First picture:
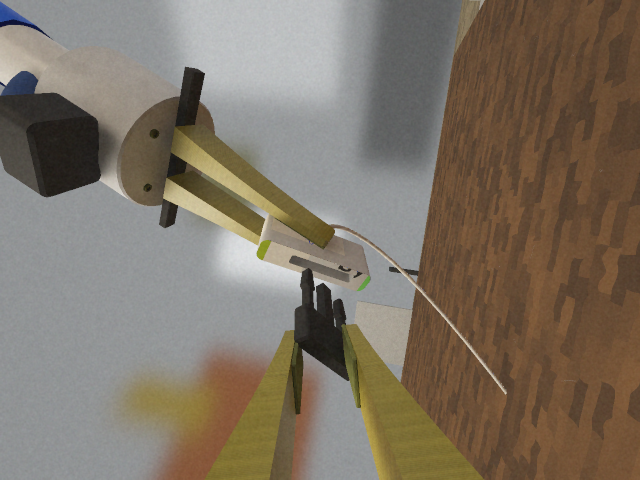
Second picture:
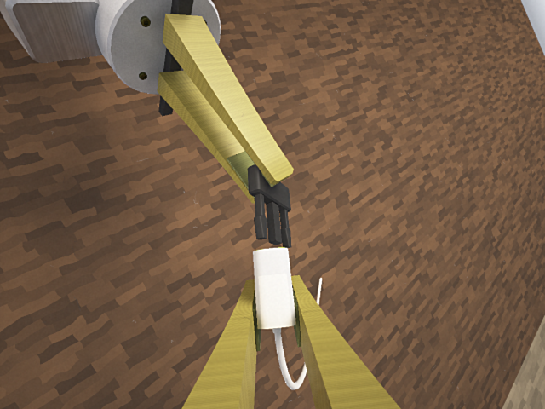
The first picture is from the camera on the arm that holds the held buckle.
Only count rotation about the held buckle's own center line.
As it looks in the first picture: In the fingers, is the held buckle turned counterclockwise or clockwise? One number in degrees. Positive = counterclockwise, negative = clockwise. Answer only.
32

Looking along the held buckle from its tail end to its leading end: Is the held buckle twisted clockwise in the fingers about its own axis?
no
